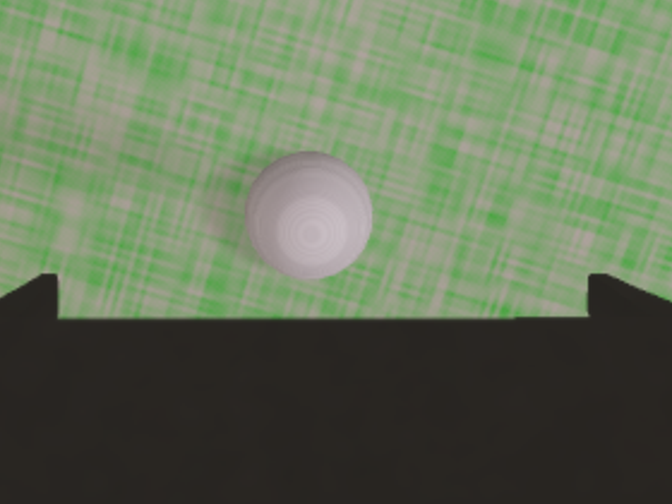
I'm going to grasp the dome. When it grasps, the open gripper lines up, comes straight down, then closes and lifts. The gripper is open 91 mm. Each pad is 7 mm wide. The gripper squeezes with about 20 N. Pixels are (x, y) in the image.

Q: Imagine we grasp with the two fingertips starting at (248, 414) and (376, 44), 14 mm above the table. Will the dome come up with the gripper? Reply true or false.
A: false
